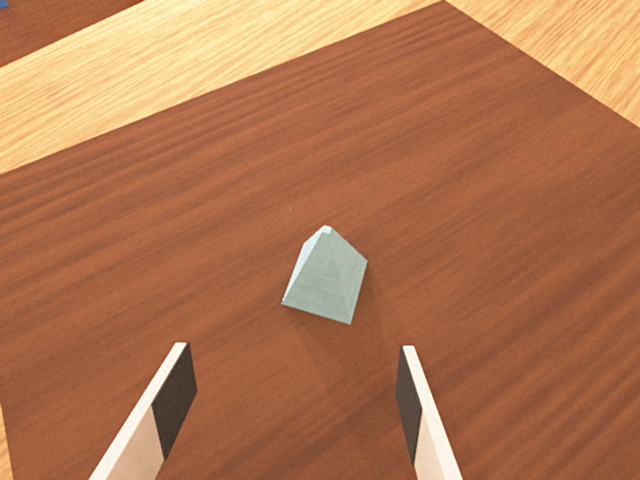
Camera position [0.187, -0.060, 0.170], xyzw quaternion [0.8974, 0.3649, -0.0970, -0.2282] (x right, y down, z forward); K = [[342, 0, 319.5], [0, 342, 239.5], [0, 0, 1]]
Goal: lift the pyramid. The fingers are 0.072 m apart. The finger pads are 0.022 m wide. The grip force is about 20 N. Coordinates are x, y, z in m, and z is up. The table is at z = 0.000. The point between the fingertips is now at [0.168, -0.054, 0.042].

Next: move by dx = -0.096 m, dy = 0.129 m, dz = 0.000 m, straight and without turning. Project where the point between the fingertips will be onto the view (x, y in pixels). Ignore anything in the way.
[342, 77]

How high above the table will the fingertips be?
0.042 m

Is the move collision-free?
Yes

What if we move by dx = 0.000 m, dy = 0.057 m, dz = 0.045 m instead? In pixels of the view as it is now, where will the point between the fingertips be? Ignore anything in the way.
[423, 200]

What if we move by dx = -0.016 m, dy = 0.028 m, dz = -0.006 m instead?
[317, 291]

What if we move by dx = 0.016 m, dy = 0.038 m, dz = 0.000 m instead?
[399, 323]

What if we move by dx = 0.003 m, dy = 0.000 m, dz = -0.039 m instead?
[306, 387]

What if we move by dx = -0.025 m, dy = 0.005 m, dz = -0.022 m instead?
[268, 325]

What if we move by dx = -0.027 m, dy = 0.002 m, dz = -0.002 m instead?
[251, 314]

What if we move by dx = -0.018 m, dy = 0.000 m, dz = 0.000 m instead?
[261, 332]
